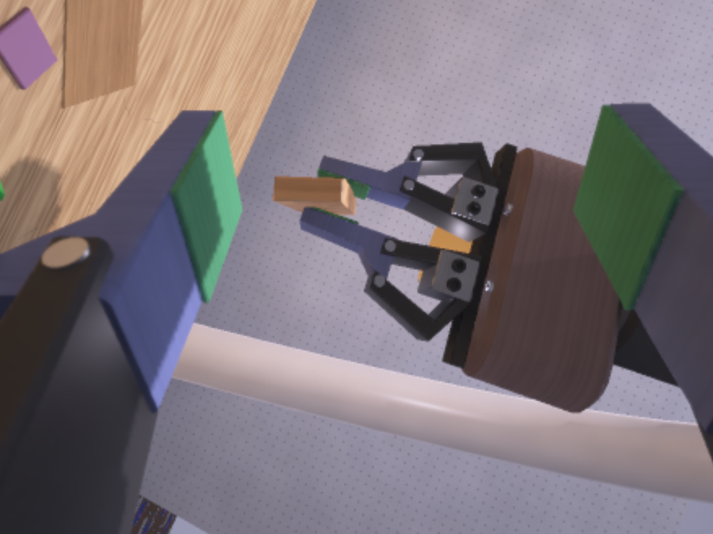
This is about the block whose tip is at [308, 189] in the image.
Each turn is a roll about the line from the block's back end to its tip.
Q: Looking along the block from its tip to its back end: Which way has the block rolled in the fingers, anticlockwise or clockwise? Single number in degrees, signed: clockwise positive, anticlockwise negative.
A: -15
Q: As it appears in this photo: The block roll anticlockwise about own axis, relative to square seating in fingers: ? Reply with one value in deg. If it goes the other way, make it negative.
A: 15
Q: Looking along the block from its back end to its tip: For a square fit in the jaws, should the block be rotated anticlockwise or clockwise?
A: Anticlockwise
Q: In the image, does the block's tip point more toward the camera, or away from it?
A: Toward
